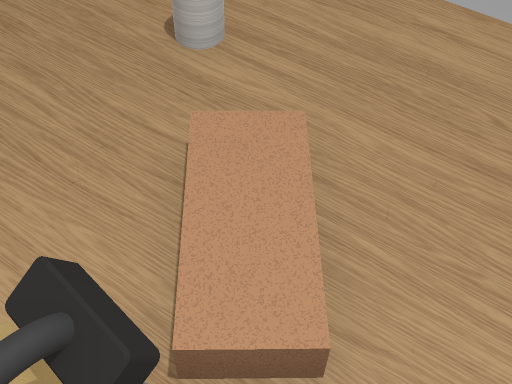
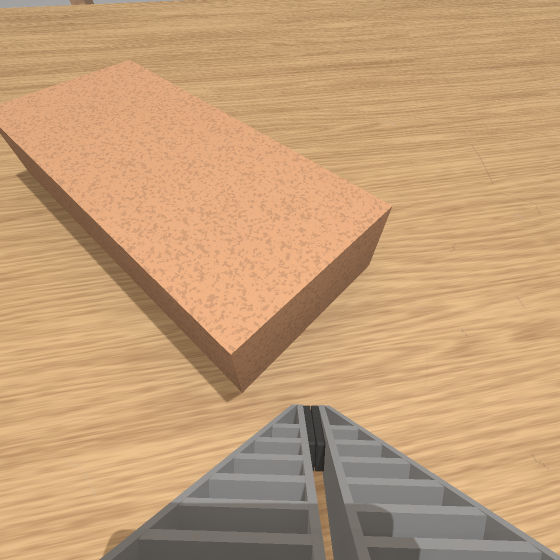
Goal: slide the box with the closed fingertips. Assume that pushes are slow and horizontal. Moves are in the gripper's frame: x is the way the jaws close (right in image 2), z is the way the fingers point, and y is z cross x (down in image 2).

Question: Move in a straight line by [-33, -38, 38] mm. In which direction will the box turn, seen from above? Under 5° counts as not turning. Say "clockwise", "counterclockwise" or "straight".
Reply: straight

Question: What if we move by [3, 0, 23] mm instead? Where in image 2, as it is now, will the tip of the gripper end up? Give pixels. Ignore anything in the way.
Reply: [312, 381]
